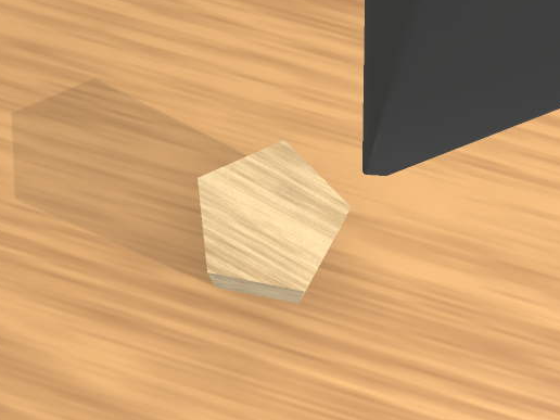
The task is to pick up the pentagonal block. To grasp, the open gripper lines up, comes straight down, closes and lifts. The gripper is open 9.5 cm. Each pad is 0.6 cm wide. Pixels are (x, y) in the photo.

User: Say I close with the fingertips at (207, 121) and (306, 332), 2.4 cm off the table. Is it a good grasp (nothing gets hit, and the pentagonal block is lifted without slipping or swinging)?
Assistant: Yes
